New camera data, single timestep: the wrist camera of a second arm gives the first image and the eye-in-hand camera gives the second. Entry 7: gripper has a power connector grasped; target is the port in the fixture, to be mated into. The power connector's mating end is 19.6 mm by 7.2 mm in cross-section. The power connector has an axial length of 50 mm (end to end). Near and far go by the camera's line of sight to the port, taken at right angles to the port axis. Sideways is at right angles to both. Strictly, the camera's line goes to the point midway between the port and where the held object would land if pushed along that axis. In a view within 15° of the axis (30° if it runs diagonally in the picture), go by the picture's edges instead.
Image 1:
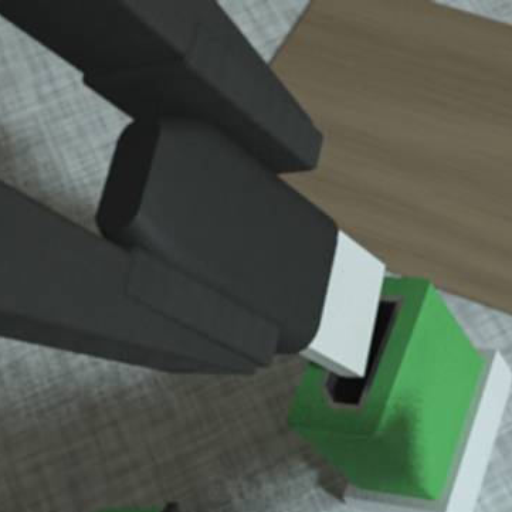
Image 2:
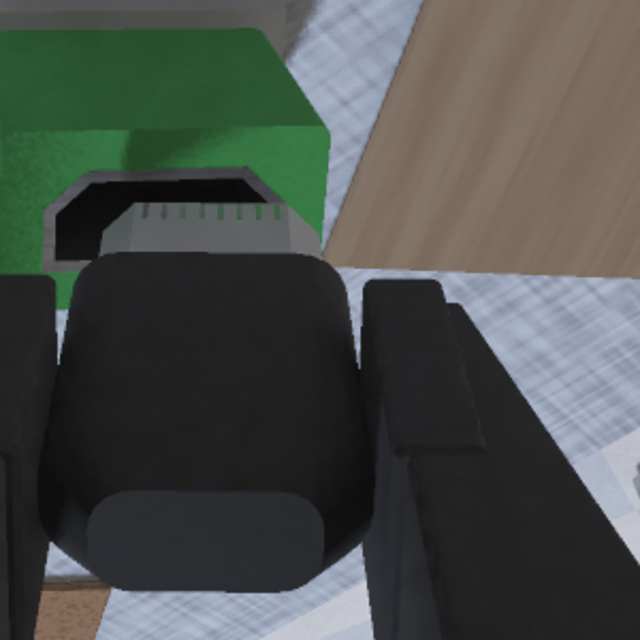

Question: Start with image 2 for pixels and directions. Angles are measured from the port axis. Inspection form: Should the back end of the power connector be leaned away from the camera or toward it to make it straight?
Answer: The back end should be leaned 8° away from the camera.
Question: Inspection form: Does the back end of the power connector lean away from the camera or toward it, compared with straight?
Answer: The back end leans 8° toward the camera.
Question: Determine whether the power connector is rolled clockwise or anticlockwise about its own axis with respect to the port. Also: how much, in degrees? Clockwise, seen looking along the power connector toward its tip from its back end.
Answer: Anticlockwise, 2°
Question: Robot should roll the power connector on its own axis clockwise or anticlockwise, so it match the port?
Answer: clockwise
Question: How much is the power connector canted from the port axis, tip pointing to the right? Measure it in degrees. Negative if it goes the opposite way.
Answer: +10
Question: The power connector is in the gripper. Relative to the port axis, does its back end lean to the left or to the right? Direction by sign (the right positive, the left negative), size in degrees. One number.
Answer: -10
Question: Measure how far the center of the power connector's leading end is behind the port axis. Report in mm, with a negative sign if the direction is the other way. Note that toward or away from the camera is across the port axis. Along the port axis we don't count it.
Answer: +1.8
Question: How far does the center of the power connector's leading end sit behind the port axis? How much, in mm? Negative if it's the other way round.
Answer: +1.8
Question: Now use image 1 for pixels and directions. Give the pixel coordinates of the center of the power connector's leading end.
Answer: (357, 320)
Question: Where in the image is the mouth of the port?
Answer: (358, 350)
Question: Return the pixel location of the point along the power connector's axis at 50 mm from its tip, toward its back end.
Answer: (130, 174)
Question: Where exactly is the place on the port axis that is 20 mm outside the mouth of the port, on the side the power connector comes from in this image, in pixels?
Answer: (299, 282)
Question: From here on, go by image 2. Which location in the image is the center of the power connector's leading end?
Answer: (211, 238)
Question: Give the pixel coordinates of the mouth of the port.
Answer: (165, 218)
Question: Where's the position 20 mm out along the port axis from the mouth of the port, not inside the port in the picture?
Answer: (208, 323)
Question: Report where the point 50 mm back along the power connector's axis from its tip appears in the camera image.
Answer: (205, 539)
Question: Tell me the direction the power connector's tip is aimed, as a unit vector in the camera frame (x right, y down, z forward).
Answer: [-0.02, -0.32, 0.95]
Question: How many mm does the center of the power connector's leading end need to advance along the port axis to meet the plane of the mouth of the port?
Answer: 3.8 mm
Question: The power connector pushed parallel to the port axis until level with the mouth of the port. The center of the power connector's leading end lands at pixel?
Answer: (203, 221)
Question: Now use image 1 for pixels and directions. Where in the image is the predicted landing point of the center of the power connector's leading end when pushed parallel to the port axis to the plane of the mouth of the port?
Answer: (367, 332)
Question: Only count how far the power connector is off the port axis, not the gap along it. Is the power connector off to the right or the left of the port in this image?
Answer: The right
